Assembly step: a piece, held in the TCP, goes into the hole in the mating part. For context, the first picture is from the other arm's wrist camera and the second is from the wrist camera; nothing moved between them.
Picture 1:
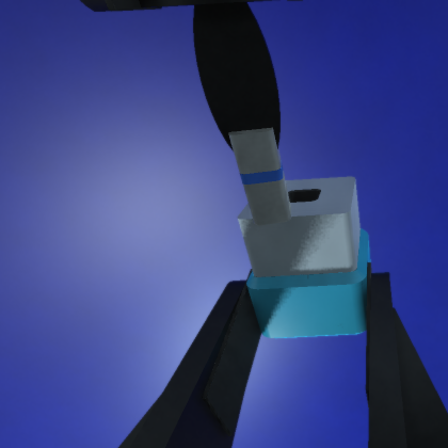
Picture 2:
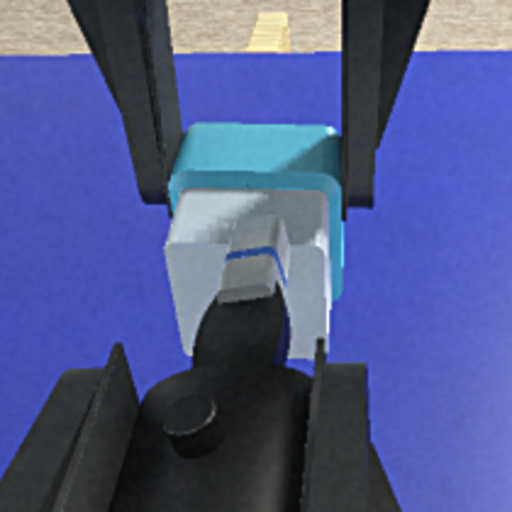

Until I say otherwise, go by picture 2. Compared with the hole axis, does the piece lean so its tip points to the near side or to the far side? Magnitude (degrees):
4° to the far side
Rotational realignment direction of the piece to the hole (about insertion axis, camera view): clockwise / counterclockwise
clockwise
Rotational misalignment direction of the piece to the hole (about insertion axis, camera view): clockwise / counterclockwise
counterclockwise
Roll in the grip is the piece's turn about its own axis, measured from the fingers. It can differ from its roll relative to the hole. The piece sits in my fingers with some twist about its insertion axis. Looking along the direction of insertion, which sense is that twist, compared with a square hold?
Counterclockwise
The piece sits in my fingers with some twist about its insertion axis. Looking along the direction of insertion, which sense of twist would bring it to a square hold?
Clockwise
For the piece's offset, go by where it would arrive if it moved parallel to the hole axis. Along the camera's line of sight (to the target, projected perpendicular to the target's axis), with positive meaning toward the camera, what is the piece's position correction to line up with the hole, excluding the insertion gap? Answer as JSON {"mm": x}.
{"mm": -11}
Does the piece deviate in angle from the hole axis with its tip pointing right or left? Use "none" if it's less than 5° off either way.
none
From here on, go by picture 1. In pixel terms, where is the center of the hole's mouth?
(302, 195)
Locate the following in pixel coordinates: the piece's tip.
(273, 215)
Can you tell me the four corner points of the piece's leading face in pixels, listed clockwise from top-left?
(255, 210), (291, 205), (292, 221), (253, 227)
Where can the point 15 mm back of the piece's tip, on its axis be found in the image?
(246, 106)
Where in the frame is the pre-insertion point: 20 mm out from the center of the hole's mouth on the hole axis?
(278, 62)
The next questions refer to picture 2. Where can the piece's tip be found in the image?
(262, 237)
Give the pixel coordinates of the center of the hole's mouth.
(250, 304)
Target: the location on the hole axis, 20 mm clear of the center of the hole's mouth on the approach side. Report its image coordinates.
(230, 438)
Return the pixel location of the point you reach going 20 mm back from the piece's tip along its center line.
(239, 360)
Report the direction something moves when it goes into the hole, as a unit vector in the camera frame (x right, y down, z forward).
[-0.01, -0.72, 0.70]
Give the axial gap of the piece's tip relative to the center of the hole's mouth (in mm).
1
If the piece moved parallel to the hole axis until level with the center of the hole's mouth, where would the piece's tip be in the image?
(263, 231)
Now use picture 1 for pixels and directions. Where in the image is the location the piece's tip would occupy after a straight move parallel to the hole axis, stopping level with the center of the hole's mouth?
(274, 222)
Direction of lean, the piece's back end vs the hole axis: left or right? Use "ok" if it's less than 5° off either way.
ok
